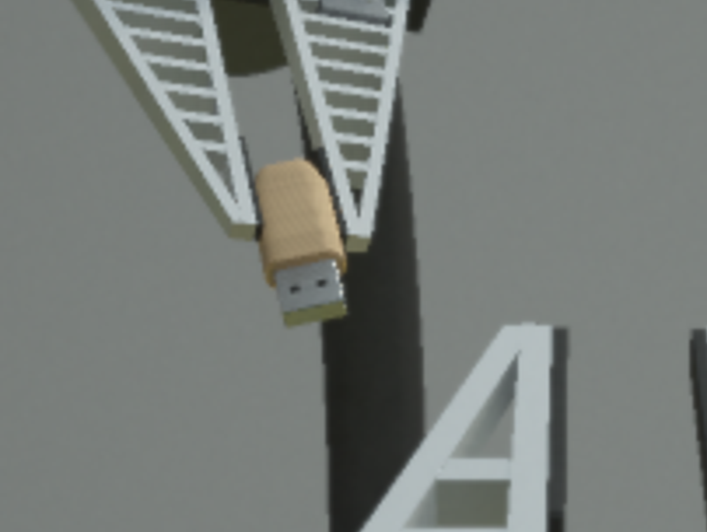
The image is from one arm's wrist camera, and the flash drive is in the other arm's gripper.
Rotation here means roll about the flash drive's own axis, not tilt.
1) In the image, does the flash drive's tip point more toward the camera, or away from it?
Toward

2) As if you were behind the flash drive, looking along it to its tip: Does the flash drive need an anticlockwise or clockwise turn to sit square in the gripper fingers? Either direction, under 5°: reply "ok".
Anticlockwise
